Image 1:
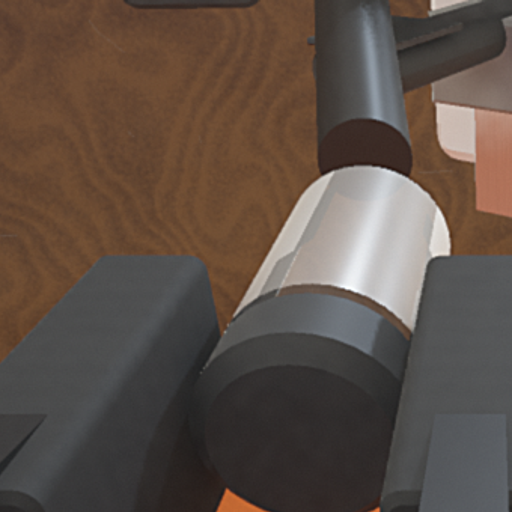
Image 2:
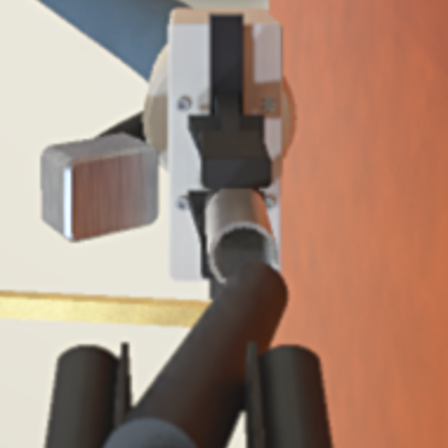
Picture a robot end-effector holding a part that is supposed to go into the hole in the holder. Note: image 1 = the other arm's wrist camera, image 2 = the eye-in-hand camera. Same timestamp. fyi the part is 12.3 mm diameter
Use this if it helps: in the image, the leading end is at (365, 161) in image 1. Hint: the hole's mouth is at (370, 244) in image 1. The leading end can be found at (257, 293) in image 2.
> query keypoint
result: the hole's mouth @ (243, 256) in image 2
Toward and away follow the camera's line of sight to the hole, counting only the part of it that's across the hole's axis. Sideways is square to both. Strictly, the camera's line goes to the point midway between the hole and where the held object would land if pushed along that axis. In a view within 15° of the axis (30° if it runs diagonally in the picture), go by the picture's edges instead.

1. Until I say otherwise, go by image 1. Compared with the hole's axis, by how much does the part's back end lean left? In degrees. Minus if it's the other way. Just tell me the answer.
+14
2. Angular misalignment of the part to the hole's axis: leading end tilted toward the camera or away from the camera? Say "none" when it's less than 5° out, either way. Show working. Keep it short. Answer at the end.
Leading end at (365, 161)
30 mm back along its center line: (356, 54)
If it were straight, that would be at (391, 100)
The difference has a component of 29.5 px toward the camera
At about 6.43 px/mm, that's 29.5 / 6.43 = 4.6 mm
Its back end leans asin(4.6 / 30) = 9° that way, so its leading end points away from the camera
Answer: Away
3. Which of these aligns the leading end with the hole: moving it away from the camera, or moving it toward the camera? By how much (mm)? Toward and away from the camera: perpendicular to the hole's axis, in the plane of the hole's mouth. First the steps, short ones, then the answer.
Image 1: leading end at (365, 161), hole at (370, 244)
Image 2: leading end at (257, 293), hole at (243, 256)
Let g be the gap along the axis, d the offset away from image 1's camera, and s the offset to the right in image 1
s ≈ -3.8 mm
In image 1 it looks 10.0 mm out along the axis: 0.42 g - 0.91 d - 0.04 s = 10.0
In image 2 it looks 1.5 mm across the axis (right is positive): 0.96 d + 0.26 s = 1.5
Solving: g = 29.1 mm, d = 2.6 mm
Answer: Toward, 2.6 mm
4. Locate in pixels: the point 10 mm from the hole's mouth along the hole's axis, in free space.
(382, 209)
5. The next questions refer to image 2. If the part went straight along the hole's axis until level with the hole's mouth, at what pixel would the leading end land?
(246, 236)
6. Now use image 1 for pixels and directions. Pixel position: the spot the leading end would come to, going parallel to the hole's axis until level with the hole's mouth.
(326, 251)
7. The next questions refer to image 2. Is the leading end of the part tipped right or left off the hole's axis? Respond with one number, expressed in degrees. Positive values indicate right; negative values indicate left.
+12
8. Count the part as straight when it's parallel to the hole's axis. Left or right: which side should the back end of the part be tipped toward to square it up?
Right
